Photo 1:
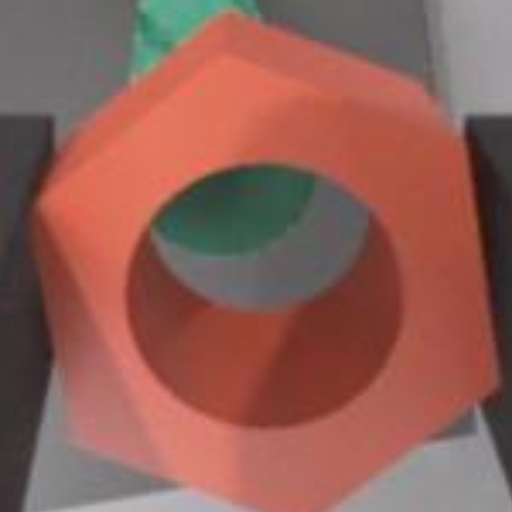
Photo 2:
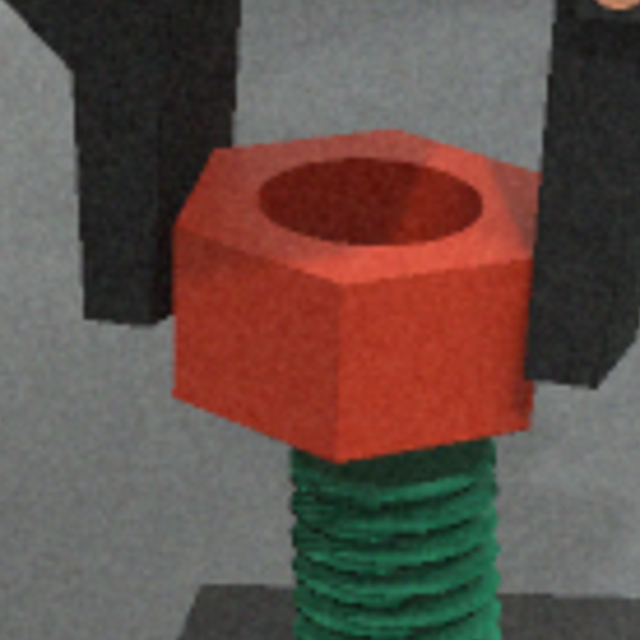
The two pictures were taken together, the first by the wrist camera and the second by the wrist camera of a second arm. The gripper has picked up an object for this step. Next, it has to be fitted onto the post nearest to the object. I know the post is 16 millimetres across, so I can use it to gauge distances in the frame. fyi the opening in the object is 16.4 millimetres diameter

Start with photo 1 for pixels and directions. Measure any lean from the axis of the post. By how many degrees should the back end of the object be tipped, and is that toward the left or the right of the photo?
4°, toward the right.
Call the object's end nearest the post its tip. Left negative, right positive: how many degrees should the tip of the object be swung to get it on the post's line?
-4°
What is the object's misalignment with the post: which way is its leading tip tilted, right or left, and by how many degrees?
Right, 4 degrees
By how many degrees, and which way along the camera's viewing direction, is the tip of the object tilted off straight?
4° away from the camera
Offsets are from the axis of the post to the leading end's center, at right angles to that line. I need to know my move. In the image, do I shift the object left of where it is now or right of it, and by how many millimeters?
Left of it, 2.1 mm
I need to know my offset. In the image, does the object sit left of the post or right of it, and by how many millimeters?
Right of it, 2.1 mm
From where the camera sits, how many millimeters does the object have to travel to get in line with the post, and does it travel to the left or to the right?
2.1 mm, to the left
